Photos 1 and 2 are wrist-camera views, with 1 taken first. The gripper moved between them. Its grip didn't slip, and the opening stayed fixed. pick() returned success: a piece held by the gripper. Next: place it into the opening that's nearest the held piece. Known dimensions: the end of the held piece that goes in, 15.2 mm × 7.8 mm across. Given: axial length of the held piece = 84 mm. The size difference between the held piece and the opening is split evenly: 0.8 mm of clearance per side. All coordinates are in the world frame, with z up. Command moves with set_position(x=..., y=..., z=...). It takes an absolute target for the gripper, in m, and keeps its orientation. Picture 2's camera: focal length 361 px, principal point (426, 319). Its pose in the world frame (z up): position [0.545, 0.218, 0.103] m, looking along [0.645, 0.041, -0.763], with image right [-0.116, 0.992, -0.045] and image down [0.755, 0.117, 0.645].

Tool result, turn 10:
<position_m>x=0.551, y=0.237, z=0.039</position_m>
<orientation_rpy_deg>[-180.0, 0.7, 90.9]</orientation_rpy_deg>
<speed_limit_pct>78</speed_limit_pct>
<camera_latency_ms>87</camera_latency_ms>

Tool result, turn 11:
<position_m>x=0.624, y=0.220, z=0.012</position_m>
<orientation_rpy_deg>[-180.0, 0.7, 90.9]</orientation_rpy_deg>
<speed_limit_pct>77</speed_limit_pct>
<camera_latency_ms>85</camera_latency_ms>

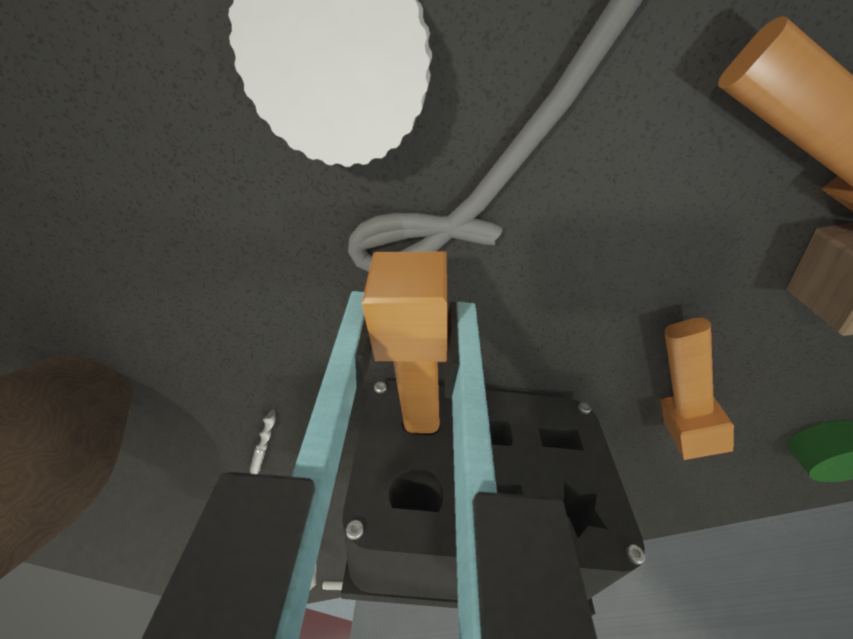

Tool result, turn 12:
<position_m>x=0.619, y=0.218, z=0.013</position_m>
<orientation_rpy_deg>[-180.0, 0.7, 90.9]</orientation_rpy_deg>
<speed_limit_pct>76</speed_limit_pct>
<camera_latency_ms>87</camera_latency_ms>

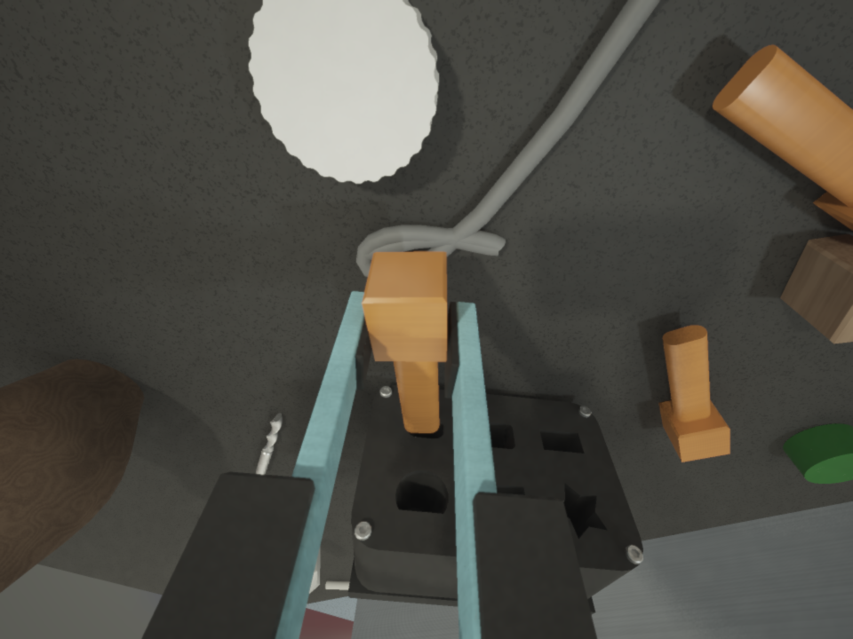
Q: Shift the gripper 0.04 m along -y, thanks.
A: set_position(x=0.619, y=0.178, z=0.013)
